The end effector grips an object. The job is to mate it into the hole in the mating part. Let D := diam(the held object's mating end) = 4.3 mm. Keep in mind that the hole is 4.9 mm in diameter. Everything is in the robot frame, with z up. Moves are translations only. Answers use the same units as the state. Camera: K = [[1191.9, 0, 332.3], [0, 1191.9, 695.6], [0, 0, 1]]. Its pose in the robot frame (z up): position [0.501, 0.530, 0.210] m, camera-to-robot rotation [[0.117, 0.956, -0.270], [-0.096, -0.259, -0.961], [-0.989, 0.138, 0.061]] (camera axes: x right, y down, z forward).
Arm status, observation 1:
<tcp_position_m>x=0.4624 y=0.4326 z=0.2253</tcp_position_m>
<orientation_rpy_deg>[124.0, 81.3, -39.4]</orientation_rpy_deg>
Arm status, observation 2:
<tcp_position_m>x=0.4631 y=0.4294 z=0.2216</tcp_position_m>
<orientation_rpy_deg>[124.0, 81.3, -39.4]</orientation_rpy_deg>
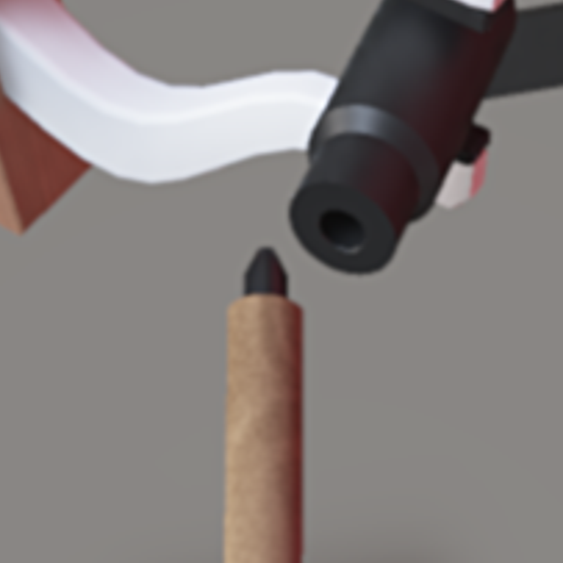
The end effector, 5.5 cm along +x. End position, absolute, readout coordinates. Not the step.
x=0.5181 y=0.4294 z=0.2216
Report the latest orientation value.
[124.0, 81.3, -39.4]
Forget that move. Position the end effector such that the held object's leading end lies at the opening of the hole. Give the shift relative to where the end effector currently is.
x=-0.0042 y=-0.0045 z=-0.0073
